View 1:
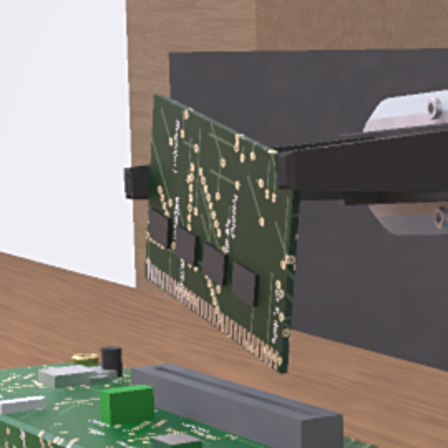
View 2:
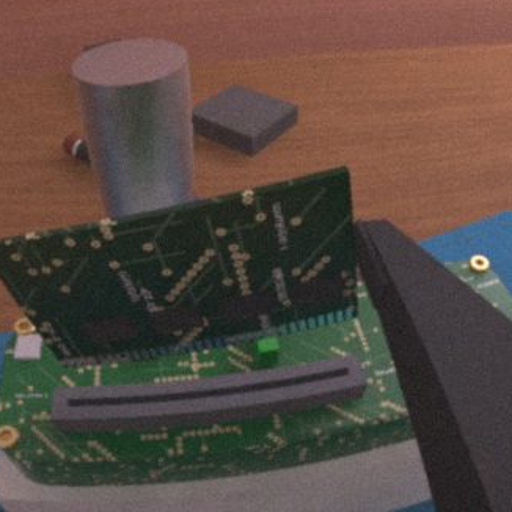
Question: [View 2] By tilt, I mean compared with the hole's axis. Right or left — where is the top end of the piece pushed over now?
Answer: It is pushed over to the left.
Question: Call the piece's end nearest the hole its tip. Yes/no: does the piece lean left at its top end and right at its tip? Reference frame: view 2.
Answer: yes
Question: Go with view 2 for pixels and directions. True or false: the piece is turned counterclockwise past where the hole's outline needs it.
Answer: False
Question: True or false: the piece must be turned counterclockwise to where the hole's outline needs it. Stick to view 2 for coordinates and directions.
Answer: True
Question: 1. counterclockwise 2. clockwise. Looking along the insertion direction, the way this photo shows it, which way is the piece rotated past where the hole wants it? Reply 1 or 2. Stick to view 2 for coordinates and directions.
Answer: 2
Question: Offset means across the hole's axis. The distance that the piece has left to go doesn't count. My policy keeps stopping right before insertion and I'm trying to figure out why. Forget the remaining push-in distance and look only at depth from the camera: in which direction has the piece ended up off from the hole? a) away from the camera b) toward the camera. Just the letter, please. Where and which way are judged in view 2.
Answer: a
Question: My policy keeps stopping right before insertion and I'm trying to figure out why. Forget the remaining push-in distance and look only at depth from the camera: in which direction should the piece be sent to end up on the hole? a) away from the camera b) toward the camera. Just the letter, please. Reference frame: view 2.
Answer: b
